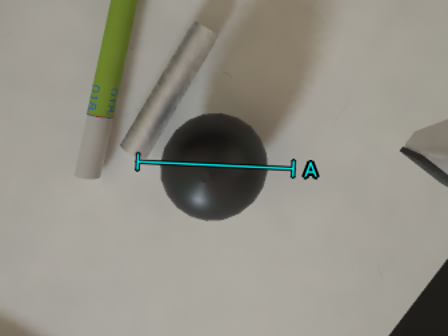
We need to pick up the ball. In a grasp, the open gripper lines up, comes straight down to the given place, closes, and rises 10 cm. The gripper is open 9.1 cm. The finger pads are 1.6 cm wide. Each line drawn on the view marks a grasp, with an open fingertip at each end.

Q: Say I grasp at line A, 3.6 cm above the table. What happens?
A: It's held firmly, and lifts cleanly.
